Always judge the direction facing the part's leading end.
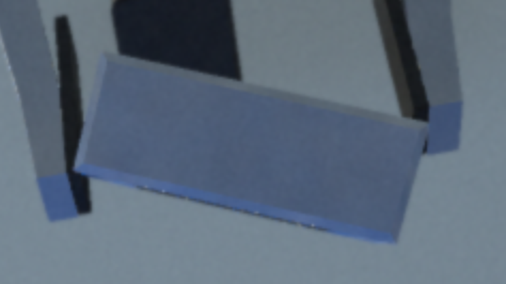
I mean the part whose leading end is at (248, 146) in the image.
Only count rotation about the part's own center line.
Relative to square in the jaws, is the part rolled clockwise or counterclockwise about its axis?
Clockwise
